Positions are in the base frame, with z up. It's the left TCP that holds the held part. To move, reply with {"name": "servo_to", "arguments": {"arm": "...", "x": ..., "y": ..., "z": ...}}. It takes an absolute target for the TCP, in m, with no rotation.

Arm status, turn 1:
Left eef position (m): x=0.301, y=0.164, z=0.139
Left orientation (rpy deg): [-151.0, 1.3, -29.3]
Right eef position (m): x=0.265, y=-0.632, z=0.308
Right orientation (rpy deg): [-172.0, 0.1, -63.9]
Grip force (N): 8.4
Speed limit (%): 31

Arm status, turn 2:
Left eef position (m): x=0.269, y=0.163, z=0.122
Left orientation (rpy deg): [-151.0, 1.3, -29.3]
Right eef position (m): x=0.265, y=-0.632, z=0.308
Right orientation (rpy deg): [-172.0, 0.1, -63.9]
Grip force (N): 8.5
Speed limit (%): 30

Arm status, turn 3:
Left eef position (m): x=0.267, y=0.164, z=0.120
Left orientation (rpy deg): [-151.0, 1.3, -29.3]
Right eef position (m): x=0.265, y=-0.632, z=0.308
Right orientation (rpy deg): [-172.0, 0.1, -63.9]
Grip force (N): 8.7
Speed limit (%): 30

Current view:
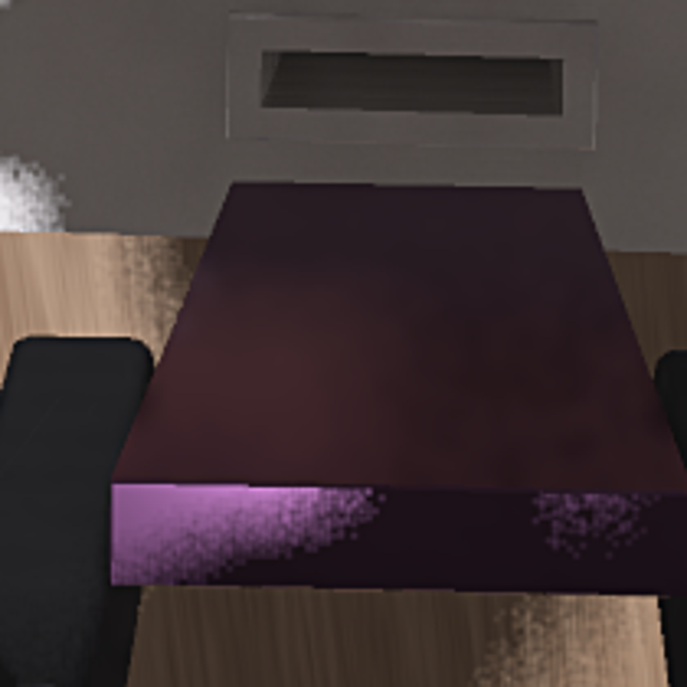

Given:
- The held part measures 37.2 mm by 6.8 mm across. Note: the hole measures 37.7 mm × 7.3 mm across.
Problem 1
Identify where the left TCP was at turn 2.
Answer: x=0.269, y=0.163, z=0.122

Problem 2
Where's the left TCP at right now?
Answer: x=0.267, y=0.164, z=0.120
